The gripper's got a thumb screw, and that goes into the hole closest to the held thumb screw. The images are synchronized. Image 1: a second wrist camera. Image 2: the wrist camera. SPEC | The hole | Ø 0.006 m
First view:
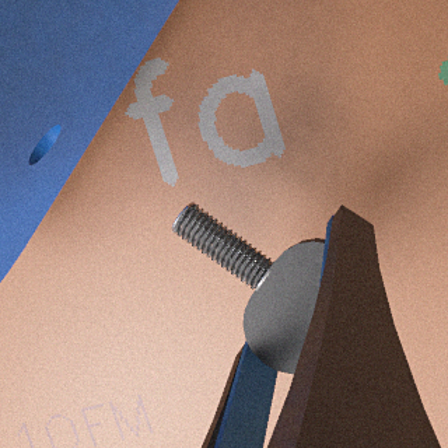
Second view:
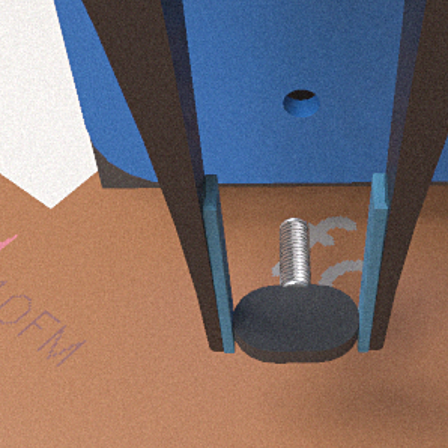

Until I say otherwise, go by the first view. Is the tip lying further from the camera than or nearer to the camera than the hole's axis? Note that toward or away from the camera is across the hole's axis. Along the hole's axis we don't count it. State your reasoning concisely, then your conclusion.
The first view: tip at [182, 216], hole at [44, 145]
The second view: tip at [294, 228], hole at [301, 103]
Let g be the gap along the axis, d the offset away from the first view's camera, and s the offset downward in the first view
s ≈ -2.3 mm
In the first view it looks 19.3 mm out along the axis: 0.97 g + 0.25 d = 19.3
In the second view it looks 19.3 mm out along the axis: 0.69 g + 0.68 d - 0.25 s = 19.3
Solving: g = 17.3 mm, d = 9.9 mm
Answer: further
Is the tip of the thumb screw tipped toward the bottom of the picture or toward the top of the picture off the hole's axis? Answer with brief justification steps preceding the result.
Tip at [182, 216]
20 mm back along its center line: [304, 304]
If it were straight, that would be at [306, 300]
The difference has a component of 5.1 px toward the bottom of the picture
At about 7.6 px/mm, that's 5.1 / 7.6 = 0.7 mm
Its back end leans asin(0.7 / 20) = 2° that way, so its tip points toward the top of the picture
Answer: up
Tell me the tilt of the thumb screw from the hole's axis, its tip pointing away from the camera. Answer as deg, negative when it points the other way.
+7
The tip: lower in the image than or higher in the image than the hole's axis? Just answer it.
higher
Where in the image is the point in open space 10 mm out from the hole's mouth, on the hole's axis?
[114, 192]
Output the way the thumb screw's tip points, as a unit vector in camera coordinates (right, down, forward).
[-0.81, -0.58, 0.06]
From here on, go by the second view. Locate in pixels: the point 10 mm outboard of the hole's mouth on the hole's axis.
[302, 149]
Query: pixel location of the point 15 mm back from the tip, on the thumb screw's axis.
[295, 297]
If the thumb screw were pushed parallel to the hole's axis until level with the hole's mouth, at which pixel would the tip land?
[293, 148]
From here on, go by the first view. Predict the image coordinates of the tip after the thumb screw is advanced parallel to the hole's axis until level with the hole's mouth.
[72, 141]
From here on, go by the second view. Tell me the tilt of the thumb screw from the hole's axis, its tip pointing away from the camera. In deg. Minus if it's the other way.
+7
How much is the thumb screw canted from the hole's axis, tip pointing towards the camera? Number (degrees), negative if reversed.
-7
